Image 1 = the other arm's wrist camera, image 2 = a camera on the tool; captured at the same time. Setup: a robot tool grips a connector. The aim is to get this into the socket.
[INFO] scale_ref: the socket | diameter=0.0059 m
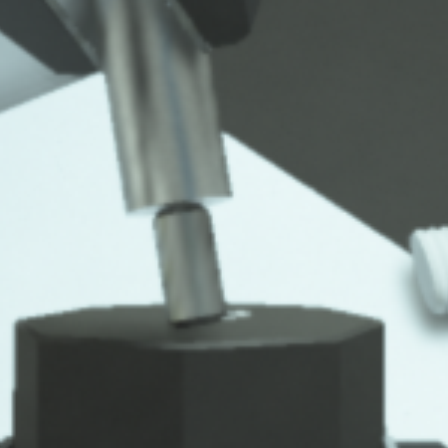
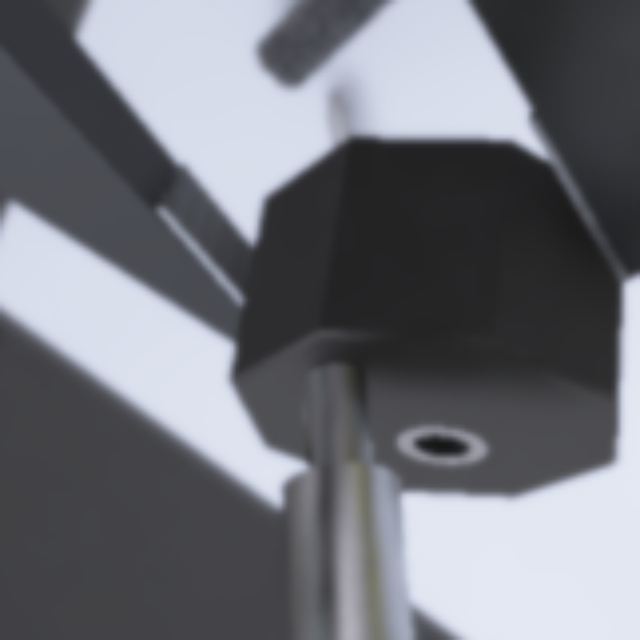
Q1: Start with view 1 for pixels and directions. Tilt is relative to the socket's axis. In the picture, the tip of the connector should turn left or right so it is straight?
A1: left
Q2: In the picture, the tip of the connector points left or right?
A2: right
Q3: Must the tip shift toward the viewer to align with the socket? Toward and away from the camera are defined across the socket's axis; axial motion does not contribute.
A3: no
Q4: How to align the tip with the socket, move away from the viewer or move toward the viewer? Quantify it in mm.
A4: 19.7 mm away
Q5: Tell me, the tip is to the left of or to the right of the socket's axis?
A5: left
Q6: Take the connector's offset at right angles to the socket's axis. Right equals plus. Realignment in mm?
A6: 1.2 mm
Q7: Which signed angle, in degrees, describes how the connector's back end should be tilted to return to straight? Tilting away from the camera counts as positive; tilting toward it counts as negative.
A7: -5°
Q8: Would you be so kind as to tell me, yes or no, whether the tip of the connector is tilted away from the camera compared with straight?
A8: No
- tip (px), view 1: [198, 325]
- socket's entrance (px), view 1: [210, 314]
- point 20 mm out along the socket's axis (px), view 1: [210, 133]
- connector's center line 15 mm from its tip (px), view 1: [172, 164]
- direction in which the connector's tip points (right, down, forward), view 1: [0.17, 0.98, -0.11]
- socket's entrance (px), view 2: [442, 445]
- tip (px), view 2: [334, 370]
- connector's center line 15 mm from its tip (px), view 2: [343, 531]
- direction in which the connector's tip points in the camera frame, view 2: [-0.10, -0.87, 0.48]
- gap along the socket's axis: 1.1 mm
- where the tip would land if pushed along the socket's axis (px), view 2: [335, 359]
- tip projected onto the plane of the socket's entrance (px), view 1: [198, 337]
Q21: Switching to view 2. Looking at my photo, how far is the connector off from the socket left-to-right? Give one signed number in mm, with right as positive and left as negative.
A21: -10.9 mm
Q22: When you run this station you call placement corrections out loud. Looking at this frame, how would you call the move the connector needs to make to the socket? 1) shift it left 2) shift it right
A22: 2
